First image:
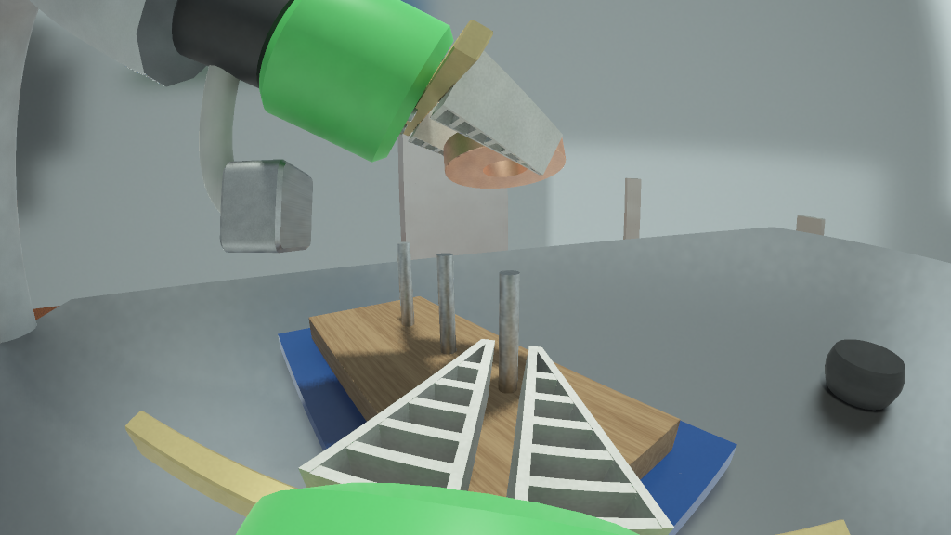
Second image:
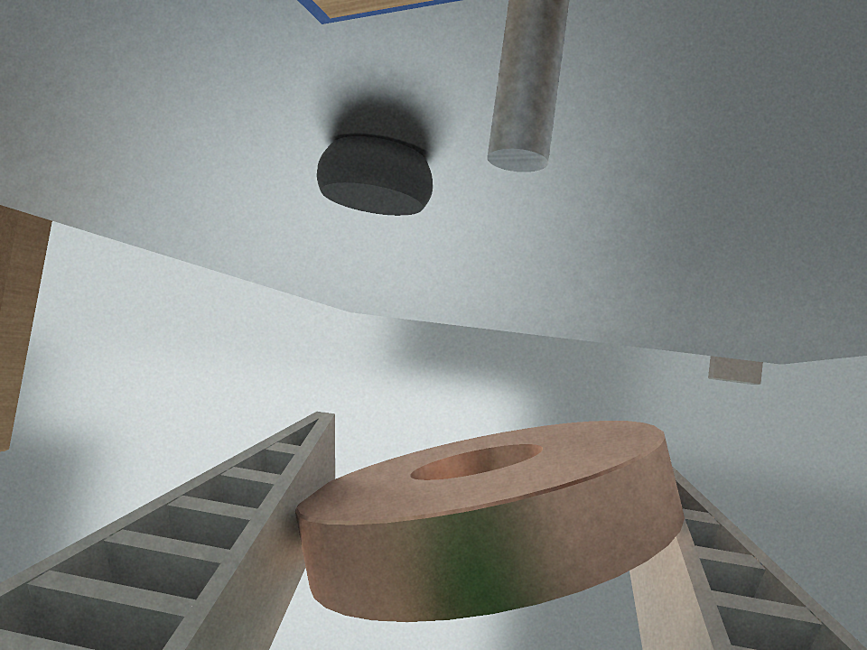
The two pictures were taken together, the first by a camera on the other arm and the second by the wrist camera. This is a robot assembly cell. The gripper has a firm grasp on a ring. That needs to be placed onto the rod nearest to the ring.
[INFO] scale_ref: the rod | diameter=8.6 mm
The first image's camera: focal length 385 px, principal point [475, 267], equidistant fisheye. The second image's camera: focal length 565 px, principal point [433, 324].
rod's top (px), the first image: [509, 272]
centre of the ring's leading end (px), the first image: [505, 169]
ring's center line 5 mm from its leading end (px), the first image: [504, 157]
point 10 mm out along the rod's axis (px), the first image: [509, 248]
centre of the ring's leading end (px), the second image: [476, 460]
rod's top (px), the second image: [517, 160]
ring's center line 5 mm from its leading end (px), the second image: [484, 498]
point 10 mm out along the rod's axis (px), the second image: [508, 230]
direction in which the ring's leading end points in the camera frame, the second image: [-0.21, -0.97, 0.08]
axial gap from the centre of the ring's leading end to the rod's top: 42.0 mm
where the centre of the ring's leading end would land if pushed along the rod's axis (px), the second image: [516, 156]
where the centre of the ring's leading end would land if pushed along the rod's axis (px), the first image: [506, 273]
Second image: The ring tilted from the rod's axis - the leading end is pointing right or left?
left
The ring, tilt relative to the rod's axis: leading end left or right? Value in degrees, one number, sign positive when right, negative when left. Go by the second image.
-20
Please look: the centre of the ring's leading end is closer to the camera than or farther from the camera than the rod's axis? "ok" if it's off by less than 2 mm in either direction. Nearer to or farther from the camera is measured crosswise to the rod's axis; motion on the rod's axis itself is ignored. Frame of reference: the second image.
ok
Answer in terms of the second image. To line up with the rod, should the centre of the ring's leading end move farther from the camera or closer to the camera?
farther
